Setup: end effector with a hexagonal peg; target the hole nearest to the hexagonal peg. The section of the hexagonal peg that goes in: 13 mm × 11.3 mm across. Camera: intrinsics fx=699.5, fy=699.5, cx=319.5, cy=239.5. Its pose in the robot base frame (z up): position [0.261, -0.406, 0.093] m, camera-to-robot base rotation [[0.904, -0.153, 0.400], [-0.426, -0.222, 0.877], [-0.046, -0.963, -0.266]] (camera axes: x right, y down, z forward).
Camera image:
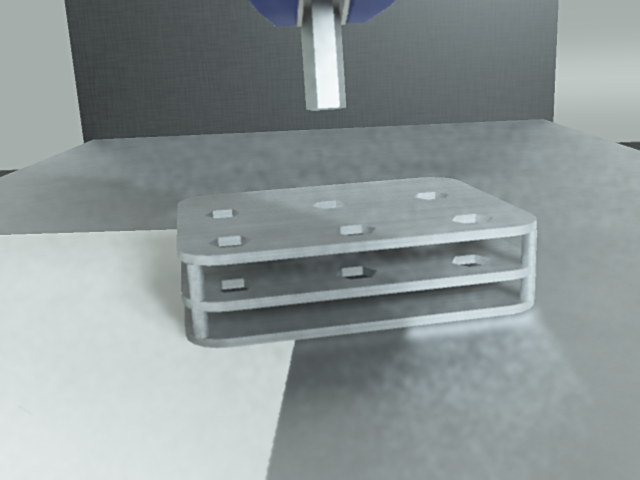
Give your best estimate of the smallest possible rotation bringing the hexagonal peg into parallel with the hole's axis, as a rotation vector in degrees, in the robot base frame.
[8, -3, 0]
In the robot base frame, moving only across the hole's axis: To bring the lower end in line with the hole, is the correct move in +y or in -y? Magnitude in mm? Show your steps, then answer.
Move right ≈ 8.1 mm, along [0.89, -0.45, 0.00]
Move away from the camera ≈ 5.6 mm, along [0.45, 0.89, 0.00]
y: 8.1 × -0.45 + 5.6 × 0.89 = 1.3 mm
Final answer: 1.3 mm +y
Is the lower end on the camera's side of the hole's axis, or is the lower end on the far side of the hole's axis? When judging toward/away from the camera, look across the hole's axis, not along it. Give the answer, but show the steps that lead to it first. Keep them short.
Lower end at (326, 108), hole at (355, 229)
Gap along the axis ≈ 42.3 mm
Pushed straight in, it lands at (331, 234)
Its miss has a component of 4.2 px towards the camera
Scale that way ≈ 0.75 px/mm
Offset = 4.2 / 0.75 = 5.6 mm
Final answer: camera's side
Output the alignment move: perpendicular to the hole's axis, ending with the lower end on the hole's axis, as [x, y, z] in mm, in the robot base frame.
[9.7, 1.4, 0.0]
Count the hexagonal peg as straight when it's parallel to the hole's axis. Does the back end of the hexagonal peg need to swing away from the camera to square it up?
No
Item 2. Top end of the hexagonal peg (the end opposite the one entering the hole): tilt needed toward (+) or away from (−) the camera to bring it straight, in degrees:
9°
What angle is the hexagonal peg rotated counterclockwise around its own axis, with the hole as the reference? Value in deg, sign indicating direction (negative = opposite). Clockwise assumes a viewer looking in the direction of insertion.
-2
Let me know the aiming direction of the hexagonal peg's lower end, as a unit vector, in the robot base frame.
[-0.05, -0.15, -0.99]
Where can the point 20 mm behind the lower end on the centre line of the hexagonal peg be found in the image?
(322, 45)
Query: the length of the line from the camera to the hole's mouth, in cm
24.3 cm
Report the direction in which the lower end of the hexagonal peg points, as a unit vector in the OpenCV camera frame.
[0.07, 0.99, 0.12]
